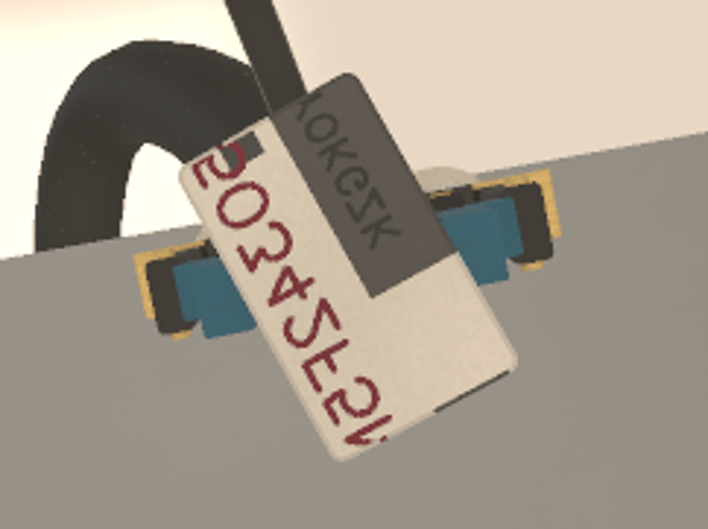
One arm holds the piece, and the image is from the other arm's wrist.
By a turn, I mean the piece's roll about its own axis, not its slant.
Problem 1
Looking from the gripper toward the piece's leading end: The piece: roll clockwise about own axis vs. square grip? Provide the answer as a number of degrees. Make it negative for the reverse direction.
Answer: 17.9
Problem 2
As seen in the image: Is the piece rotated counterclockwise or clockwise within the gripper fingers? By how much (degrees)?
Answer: counterclockwise, 17.9°
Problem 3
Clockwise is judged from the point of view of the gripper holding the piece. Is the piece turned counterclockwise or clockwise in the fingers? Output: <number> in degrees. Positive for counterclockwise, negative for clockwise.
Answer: -17.9
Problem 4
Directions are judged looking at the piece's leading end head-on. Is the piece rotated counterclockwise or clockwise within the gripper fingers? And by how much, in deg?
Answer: counterclockwise, 17.9°
